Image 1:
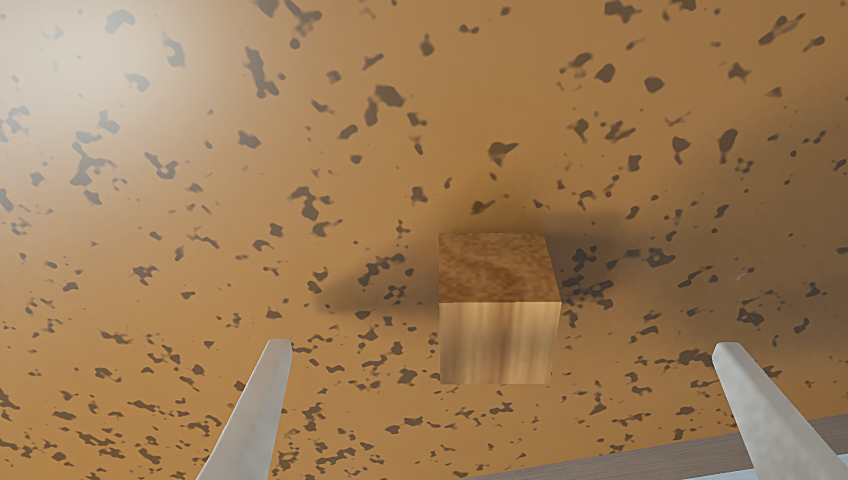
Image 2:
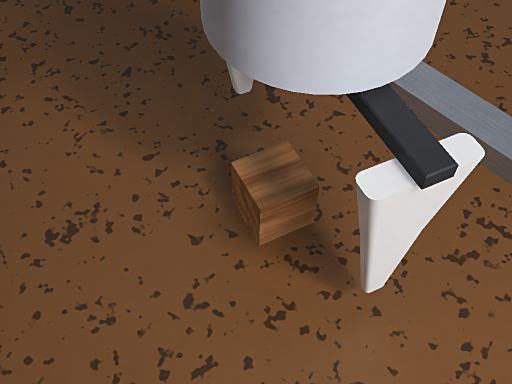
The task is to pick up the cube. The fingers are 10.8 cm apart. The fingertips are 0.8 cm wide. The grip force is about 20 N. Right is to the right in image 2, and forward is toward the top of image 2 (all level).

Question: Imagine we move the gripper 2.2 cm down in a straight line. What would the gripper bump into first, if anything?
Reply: The table
